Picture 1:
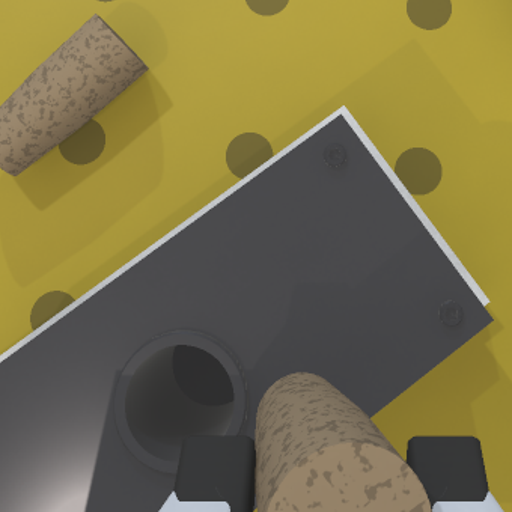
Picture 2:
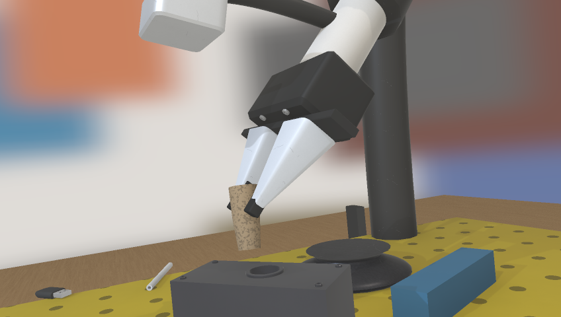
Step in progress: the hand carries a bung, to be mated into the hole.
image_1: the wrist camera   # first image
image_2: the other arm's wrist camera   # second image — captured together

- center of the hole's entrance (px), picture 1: (179, 402)
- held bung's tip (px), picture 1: (300, 419)
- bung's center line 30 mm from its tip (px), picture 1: (332, 494)
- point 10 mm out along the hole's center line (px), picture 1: (167, 416)
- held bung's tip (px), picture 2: (249, 249)
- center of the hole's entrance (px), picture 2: (264, 269)
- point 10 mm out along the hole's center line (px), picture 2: (263, 253)
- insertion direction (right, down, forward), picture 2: [0.09, 1.00, 0.02]
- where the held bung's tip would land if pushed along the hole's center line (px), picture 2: (250, 262)
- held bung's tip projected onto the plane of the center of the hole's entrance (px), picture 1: (302, 406)

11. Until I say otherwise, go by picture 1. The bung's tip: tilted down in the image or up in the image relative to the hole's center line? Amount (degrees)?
up, 4°

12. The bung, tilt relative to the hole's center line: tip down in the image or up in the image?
up

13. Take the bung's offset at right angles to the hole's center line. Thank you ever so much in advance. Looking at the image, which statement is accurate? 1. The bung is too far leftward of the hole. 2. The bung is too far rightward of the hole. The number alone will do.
2

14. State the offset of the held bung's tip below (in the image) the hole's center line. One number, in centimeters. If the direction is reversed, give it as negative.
0.06

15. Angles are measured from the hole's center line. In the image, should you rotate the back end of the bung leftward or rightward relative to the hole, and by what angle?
Leftward, 10°

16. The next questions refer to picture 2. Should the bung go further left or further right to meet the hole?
right

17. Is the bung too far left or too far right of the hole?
left
